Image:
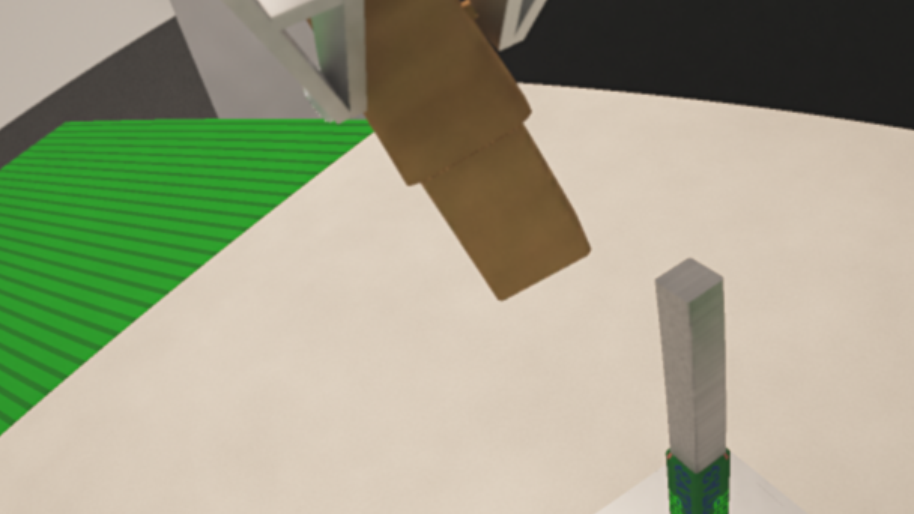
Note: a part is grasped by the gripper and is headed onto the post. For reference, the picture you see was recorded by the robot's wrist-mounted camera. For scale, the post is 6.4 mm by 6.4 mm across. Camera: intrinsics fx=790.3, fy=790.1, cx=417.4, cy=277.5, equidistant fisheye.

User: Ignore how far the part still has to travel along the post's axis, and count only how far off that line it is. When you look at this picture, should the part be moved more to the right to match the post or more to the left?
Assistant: right

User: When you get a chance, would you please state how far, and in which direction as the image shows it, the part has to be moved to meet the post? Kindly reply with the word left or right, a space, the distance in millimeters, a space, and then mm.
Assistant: right 17.7 mm
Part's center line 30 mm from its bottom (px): (408, 47)
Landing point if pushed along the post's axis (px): (546, 286)
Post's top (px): (688, 279)

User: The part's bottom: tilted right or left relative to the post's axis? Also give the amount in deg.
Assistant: Right, 17.8°

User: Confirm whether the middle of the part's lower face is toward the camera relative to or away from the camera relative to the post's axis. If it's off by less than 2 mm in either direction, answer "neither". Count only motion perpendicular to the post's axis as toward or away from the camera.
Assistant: Away

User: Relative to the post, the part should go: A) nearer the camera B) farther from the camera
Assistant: A

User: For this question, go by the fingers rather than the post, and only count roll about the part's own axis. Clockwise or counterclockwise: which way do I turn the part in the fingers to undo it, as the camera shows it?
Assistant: counterclockwise

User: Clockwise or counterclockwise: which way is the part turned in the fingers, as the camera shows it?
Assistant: clockwise
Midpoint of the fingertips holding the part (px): (418, 59)
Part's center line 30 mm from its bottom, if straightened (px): (484, 27)

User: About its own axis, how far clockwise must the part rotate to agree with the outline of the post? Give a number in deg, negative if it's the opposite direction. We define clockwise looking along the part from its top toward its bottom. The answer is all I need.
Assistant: -25.1

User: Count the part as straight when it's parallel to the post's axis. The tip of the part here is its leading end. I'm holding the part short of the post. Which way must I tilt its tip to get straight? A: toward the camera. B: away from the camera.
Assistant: B
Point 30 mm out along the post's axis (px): (663, 48)
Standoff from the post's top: 4.7 mm
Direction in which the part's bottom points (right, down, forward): [0.53, 0.76, 0.37]
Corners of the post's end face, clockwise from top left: (652, 280), (689, 256), (725, 277), (687, 303)
